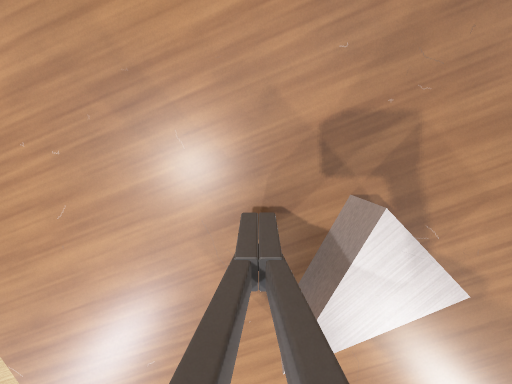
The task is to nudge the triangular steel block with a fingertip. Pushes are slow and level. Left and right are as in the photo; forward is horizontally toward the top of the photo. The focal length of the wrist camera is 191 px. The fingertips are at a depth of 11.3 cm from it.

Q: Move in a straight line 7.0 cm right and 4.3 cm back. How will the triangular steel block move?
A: It slides, and turns counterclockwise by about 40° (seen from above).

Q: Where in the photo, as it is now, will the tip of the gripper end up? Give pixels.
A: (370, 292)

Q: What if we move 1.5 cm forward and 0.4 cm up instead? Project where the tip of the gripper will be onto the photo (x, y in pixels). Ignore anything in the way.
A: (258, 202)

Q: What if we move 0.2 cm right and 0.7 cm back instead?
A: (261, 238)

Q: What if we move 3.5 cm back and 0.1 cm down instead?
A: (258, 279)
